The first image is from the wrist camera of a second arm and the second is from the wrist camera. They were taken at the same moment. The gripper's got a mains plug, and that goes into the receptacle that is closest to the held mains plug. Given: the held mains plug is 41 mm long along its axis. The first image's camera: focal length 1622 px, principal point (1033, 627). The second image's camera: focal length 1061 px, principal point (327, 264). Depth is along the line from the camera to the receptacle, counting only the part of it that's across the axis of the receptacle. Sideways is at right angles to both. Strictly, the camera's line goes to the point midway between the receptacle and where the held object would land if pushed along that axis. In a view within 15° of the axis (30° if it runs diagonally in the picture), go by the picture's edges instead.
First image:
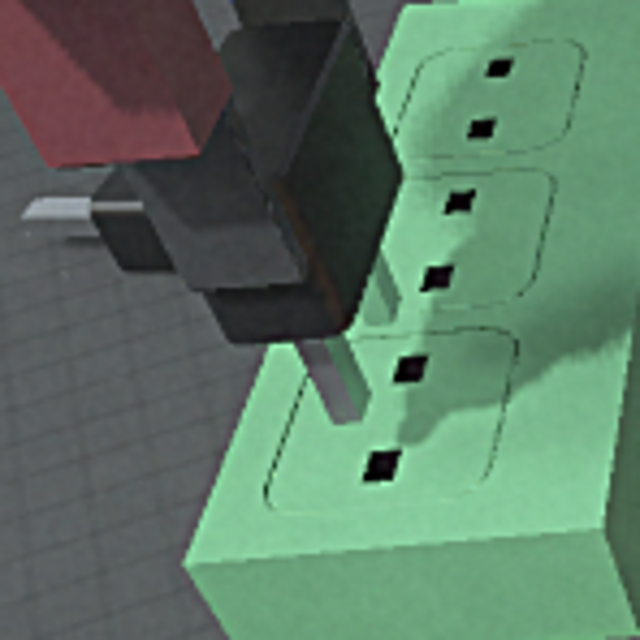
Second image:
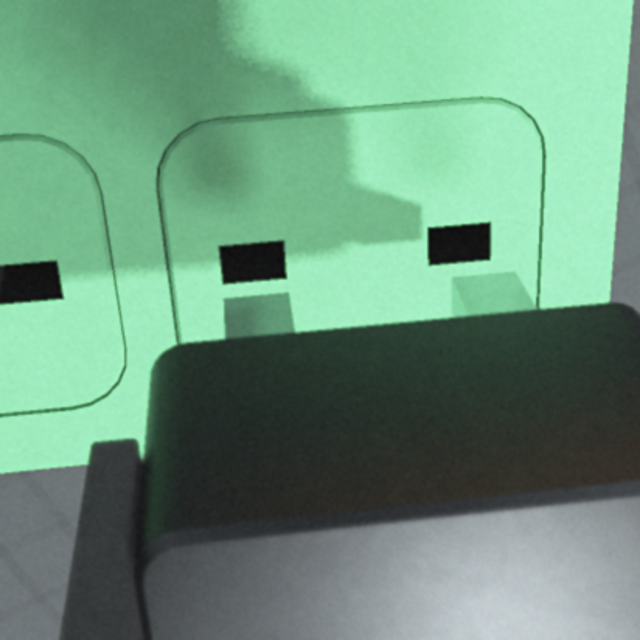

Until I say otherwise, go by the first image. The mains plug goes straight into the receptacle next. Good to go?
Yes. It's lined up and straight, so slide it straight in.
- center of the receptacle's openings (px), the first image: (396, 416)
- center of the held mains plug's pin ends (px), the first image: (370, 361)
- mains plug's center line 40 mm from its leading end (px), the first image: (255, 108)
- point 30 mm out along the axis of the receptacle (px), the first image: (319, 244)
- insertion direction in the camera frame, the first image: [0.05, 0.67, 0.74]
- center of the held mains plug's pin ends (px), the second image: (370, 300)
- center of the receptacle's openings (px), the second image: (357, 253)
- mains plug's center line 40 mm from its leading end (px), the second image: (458, 595)
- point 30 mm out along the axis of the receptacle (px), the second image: (405, 413)
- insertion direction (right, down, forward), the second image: [-0.10, -0.44, 0.89]
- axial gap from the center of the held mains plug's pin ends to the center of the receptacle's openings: 10.2 mm
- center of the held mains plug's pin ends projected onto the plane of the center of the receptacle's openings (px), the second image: (357, 255)
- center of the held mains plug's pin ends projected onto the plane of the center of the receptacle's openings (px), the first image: (394, 416)
